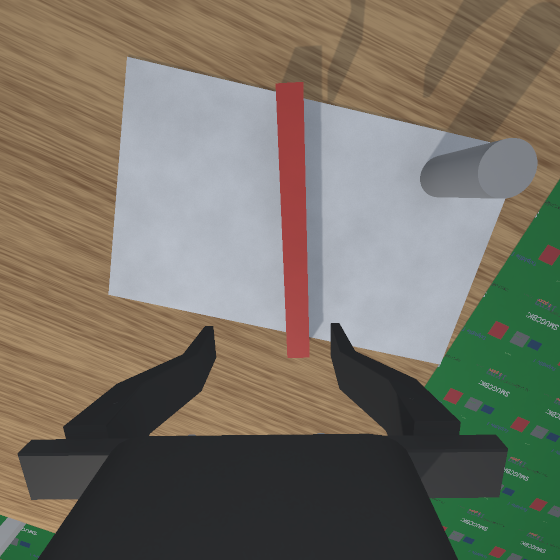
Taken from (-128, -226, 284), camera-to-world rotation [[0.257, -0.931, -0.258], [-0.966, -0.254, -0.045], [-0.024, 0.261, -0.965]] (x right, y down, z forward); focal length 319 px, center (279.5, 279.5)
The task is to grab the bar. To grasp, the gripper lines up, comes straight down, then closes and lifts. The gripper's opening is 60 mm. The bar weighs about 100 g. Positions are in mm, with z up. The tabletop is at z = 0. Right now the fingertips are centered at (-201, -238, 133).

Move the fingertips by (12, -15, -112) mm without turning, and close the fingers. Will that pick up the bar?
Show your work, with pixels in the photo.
Open fingertips: (264, 274) and (335, 273)
Their height above the table: 21 mm
Way in: clear.
The fingers overlap it by 5 mm from their tips.
Width at the pads: 20 mm
Once gripped, the pads press on it head-on.
Weight: about 100 g
Center of mass: (294, 233), 33 mm horizontally from the middle of where it's gripped
The pads can hold that.
Answer: Yes.

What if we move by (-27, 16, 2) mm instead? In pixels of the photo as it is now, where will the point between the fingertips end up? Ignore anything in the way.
(230, 379)

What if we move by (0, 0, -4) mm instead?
(272, 337)

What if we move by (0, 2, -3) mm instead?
(269, 337)

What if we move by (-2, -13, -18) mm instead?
(293, 336)
